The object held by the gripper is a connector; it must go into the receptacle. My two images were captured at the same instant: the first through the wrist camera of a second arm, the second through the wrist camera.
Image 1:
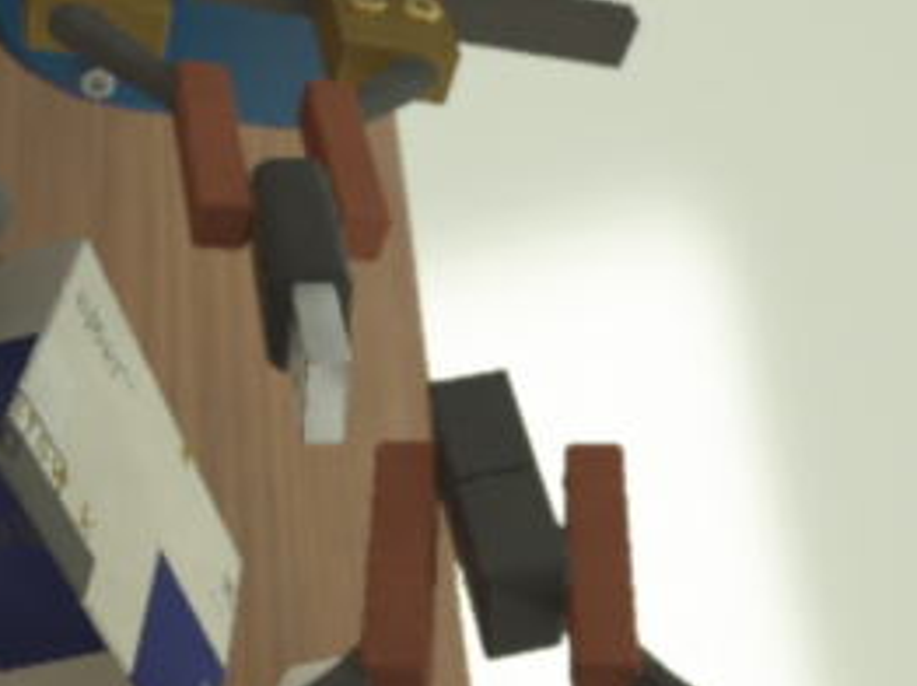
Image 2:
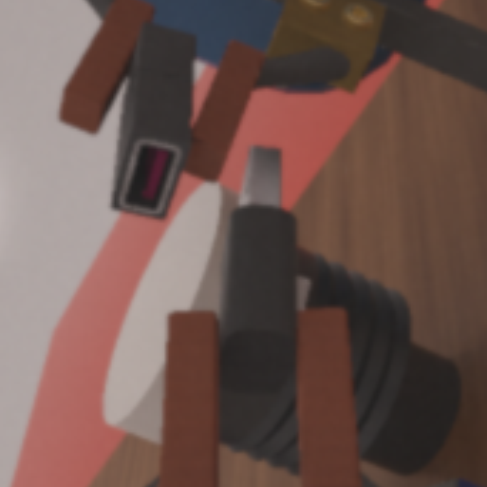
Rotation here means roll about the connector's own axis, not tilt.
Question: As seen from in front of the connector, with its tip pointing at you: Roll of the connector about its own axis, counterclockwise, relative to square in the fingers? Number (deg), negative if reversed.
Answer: +8

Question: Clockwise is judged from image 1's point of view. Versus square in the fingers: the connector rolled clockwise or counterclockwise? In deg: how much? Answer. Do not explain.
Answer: counterclockwise, 8 degrees

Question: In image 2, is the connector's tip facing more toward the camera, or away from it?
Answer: away
